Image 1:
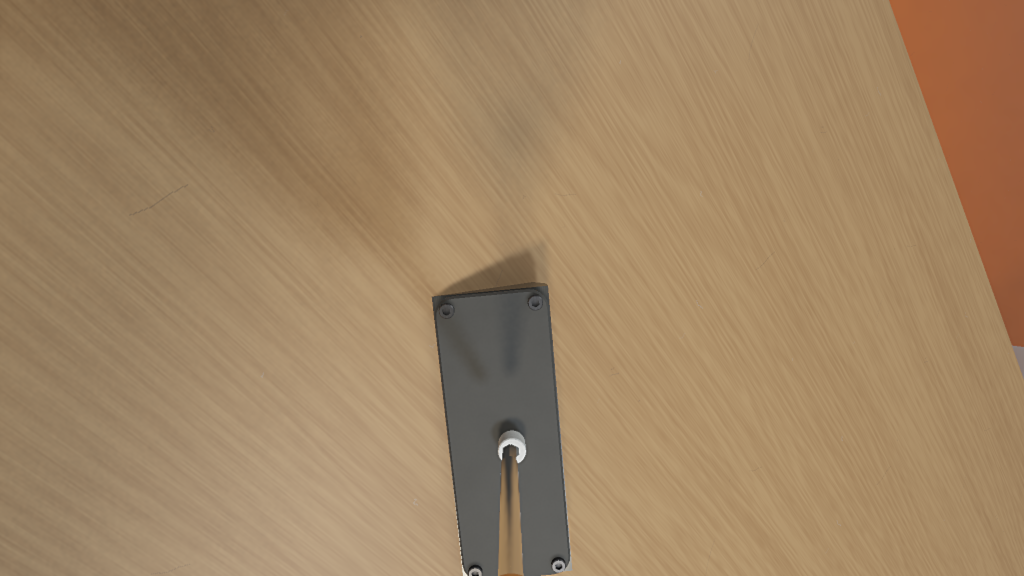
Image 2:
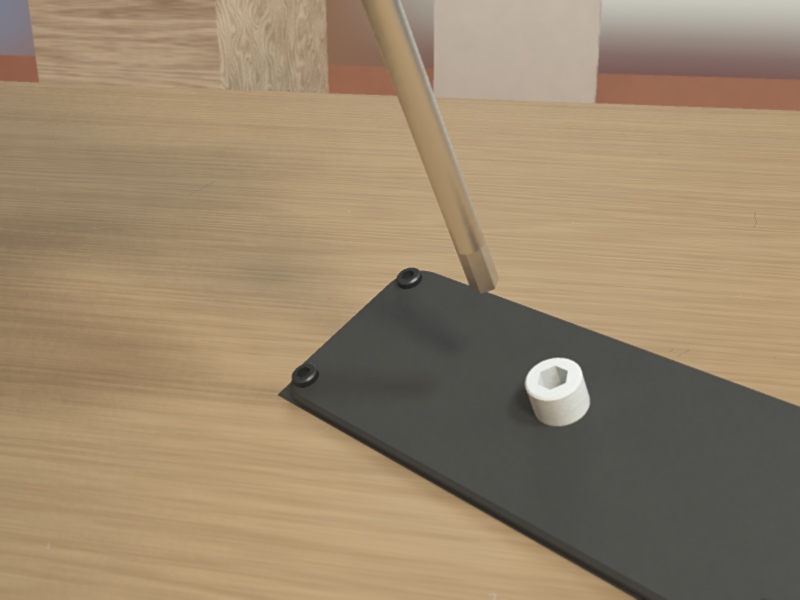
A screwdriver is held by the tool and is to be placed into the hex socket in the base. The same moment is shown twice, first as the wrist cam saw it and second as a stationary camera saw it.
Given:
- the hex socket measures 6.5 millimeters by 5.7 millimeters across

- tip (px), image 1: (509, 451)
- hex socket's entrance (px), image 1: (511, 451)
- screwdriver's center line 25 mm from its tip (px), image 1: (509, 486)
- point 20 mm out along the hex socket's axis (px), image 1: (512, 476)
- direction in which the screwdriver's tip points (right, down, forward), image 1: [-0.01, -0.10, 0.99]
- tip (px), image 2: (485, 285)
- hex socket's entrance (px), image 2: (552, 377)
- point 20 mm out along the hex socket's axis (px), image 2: (527, 301)
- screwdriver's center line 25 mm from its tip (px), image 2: (445, 177)
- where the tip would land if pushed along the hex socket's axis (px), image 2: (513, 362)
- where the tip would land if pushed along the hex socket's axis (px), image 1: (509, 428)

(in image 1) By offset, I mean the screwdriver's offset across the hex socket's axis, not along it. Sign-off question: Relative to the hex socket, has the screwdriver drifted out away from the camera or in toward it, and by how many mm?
In toward the camera, 9.9 mm

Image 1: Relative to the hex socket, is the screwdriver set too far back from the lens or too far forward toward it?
Too far forward toward the lens, 9.9 mm.

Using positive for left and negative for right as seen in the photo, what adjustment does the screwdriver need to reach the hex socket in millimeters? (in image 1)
-1.0 mm

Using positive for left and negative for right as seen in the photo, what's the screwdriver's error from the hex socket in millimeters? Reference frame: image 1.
+1.0 mm

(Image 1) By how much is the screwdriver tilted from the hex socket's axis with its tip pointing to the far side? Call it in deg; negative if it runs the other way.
0.7

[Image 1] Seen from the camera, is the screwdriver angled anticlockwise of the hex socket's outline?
No

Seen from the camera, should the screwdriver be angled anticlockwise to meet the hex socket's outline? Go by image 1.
Yes

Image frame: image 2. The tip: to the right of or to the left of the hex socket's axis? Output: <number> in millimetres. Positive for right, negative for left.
-6.3

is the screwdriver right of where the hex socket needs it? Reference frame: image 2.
no
